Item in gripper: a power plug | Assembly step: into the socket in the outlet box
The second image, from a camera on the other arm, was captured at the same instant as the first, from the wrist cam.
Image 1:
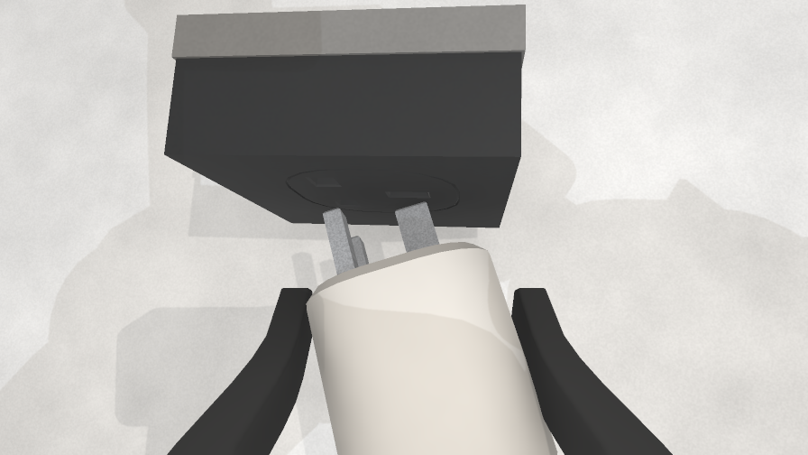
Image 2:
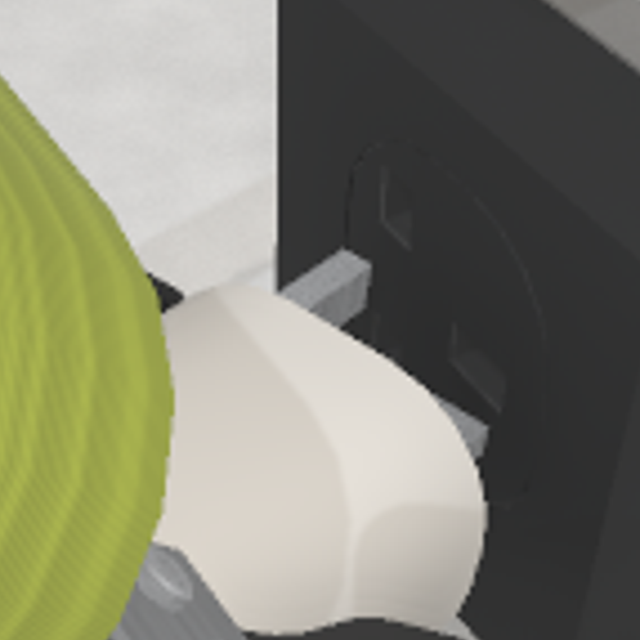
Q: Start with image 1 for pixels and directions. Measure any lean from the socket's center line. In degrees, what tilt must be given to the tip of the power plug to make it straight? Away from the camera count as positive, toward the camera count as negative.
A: -11°
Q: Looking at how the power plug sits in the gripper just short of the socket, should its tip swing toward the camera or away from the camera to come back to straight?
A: Its tip should swing 11° toward the camera.
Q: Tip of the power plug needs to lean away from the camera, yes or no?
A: No
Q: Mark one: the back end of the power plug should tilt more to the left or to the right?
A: left
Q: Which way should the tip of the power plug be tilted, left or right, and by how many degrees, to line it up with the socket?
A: Right, 17 degrees
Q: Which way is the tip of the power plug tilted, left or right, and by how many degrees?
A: Left, 17 degrees
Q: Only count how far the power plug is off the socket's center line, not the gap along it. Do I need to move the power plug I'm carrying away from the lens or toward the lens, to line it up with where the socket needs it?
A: I need to move it toward the lens.
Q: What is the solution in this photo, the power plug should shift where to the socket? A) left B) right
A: A
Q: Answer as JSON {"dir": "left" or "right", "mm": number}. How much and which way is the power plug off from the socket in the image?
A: {"dir": "right", "mm": 2}
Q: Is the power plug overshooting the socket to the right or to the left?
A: right
